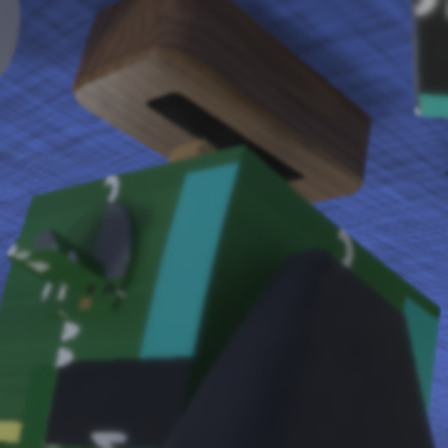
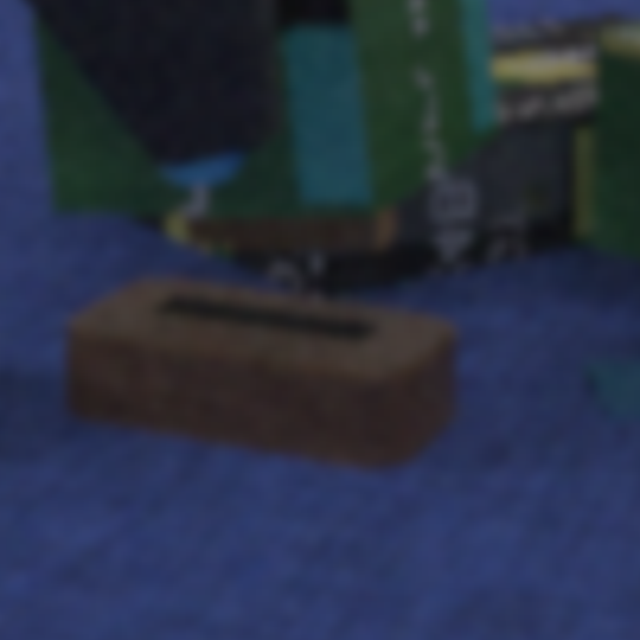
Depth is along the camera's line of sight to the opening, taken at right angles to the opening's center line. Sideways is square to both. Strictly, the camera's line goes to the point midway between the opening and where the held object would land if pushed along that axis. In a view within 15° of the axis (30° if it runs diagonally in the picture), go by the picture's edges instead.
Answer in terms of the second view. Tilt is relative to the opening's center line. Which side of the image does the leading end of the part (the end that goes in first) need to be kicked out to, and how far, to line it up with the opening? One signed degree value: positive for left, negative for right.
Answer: 7°

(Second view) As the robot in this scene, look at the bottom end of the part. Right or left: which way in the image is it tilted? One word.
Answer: right

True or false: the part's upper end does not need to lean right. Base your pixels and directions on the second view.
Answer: false

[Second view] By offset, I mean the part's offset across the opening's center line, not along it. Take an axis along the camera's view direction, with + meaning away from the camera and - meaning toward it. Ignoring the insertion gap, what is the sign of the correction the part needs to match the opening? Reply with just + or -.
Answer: -

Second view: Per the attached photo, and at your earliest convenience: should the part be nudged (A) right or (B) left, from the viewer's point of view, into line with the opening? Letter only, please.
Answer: B

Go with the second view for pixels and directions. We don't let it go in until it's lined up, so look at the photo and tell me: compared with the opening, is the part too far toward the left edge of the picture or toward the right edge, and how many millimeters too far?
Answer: Toward the right edge, 3.1 mm

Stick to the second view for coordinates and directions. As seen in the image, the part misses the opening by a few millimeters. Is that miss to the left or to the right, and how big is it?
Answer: To the right, 3.1 mm
